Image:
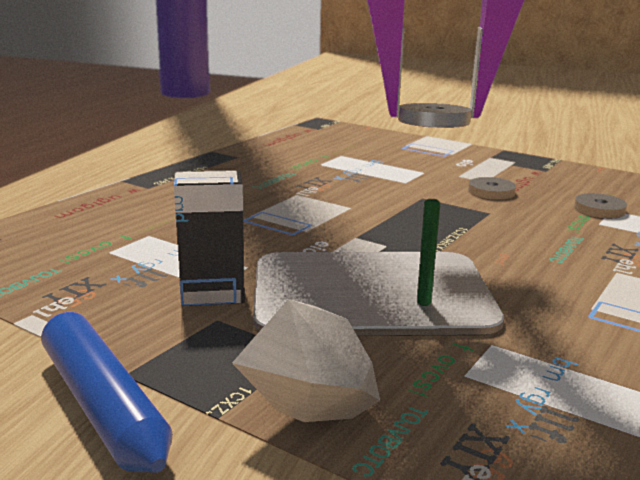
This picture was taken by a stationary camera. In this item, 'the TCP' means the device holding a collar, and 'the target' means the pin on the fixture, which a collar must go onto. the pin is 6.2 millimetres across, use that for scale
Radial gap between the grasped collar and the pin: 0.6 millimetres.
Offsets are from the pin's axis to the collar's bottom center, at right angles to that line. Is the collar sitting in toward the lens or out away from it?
out
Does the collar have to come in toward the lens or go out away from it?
in
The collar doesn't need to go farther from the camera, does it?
No, it doesn't.
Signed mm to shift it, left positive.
-1.9 mm
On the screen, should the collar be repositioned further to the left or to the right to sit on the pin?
It should be repositioned further to the right.
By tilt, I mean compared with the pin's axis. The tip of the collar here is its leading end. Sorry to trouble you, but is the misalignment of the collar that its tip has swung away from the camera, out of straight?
No
